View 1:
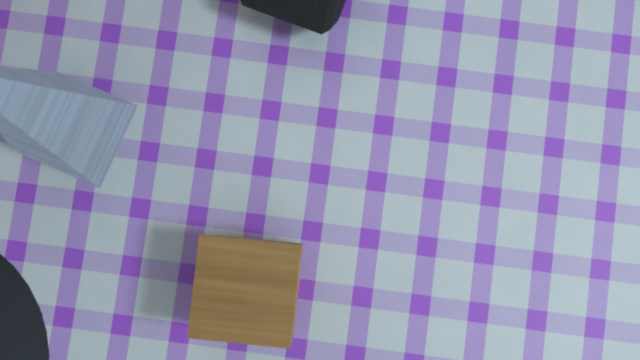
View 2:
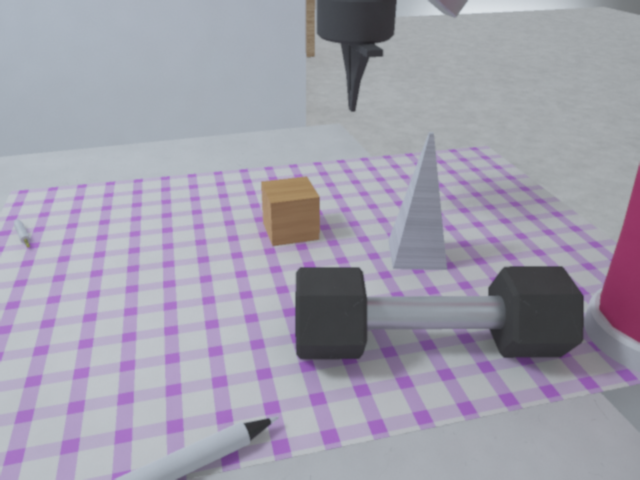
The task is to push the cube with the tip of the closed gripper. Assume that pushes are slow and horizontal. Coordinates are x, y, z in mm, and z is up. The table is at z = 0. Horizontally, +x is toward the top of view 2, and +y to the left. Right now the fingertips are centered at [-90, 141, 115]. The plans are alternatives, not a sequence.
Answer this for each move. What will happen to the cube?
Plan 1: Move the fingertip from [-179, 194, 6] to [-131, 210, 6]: It slides, and turns clockwise by about 35° (seen from above).
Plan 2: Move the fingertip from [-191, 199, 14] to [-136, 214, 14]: It slides, and turns clockwise by about 35° (seen from above).
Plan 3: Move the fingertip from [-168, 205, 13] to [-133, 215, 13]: It slides, and turns clockwise by about 40° (seen from above).
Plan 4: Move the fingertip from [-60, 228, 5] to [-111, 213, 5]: It slides, and turns counterclockwise by about 30° (seen from above).
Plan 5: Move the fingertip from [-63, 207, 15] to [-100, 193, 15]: It slides, and turns clockwise by about 20° (seen from above).
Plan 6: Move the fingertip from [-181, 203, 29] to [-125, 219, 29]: It slides, and turns clockwise by about 40° (seen from above).
